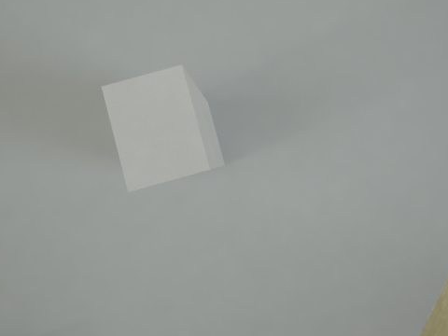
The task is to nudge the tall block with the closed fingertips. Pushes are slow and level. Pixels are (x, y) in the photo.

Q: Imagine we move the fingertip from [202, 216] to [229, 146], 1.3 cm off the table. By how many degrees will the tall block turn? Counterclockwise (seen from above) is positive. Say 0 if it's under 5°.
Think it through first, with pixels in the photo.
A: In the photo, it goes mostly up.
The center of mass is at [178, 135]. Projected to the push's height, it's at [189, 139].
The push's line passes right of the center of mass.
Pushing up, right of the center of mass, turns it counterclockwise.
Answer: 27
